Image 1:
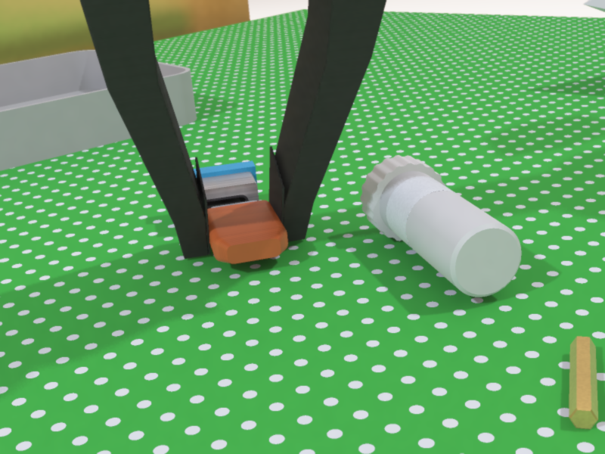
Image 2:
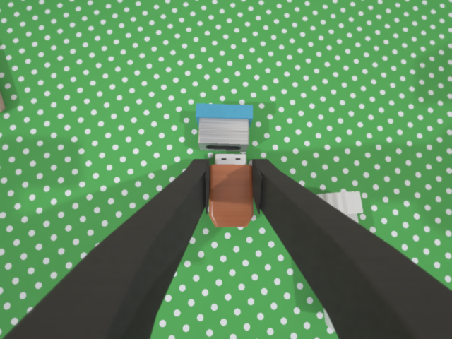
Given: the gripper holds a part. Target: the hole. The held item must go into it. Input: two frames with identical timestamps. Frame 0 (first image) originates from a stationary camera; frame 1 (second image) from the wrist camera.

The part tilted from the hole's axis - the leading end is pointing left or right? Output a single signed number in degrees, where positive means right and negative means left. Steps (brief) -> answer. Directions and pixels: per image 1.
Leading end at (234, 209)
30 mm back along its center line: (248, 240)
If it were straight, that would be at (246, 239)
The difference has a component of 2.2 px right
At about 3.12 px/mm, that's 2.2 / 3.12 = 0.7 mm
Its back end leans asin(0.7 / 30) = 1° that way, so its leading end points left
=> -1
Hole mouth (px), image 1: (221, 206)
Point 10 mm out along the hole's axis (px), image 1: (224, 216)
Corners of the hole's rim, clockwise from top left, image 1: (194, 203), (245, 196), (247, 210), (196, 217)
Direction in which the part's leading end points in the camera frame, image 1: [-0.23, -0.34, 0.91]
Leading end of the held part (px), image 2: (230, 154)
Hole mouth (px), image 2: (223, 147)
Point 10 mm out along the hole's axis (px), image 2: (222, 164)
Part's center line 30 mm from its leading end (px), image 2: (231, 208)
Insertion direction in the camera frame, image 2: [0.02, -0.98, 0.18]
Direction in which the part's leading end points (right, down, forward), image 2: [0.00, -0.99, 0.17]
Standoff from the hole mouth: 3.9 mm
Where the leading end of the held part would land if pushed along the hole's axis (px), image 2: (230, 148)
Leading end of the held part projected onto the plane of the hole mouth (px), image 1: (233, 206)
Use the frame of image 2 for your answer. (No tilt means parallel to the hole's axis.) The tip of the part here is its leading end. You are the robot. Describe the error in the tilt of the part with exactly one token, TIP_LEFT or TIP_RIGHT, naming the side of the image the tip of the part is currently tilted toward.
TIP_LEFT
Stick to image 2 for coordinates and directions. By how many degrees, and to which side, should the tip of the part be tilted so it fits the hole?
2° to the right
